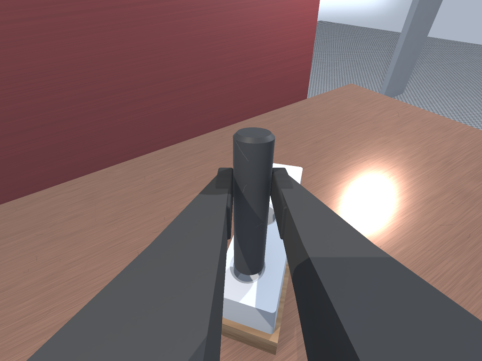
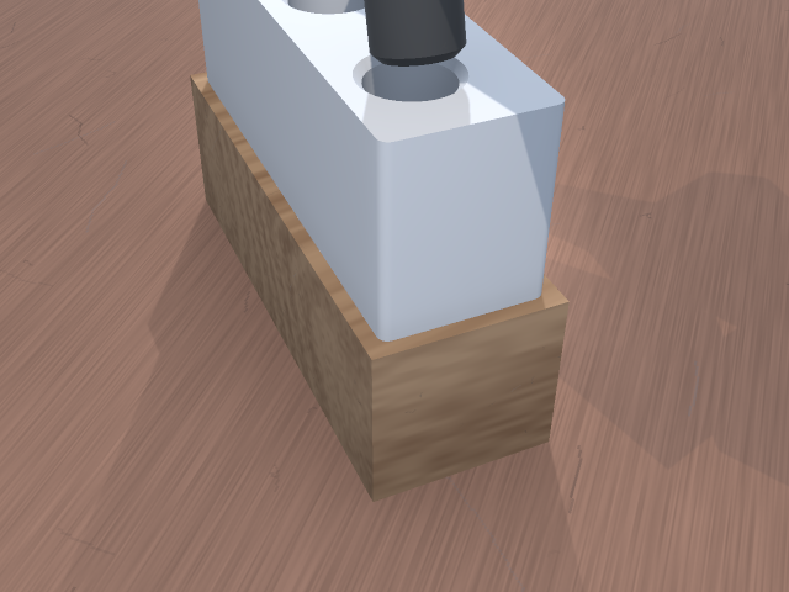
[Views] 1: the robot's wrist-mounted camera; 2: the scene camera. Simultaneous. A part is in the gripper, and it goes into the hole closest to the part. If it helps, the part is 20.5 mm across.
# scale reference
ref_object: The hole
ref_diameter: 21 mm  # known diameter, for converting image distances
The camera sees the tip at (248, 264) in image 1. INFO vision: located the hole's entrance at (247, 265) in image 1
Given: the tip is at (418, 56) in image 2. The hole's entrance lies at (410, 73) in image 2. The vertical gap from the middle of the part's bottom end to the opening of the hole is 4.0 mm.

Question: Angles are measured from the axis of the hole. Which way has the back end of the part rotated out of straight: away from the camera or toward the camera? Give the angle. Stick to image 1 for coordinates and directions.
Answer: Away from the camera, 14°
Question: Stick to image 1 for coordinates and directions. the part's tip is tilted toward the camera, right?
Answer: yes
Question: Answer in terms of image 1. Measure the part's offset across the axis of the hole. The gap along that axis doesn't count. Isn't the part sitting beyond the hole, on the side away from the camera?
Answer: No
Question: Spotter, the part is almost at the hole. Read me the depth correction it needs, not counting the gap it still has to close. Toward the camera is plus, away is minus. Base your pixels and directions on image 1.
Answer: -1.2 mm
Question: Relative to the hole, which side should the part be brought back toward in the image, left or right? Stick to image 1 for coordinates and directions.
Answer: Left
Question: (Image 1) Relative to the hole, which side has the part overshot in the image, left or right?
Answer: Right
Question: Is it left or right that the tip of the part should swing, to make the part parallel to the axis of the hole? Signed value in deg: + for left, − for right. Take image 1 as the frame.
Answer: -6
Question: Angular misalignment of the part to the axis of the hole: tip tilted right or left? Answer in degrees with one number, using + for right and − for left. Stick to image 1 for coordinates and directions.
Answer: -6
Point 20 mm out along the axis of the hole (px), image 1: (245, 251)
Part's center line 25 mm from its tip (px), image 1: (250, 237)
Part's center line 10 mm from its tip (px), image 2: (414, 8)
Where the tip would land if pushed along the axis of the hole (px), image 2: (418, 73)
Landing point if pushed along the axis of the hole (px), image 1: (249, 266)
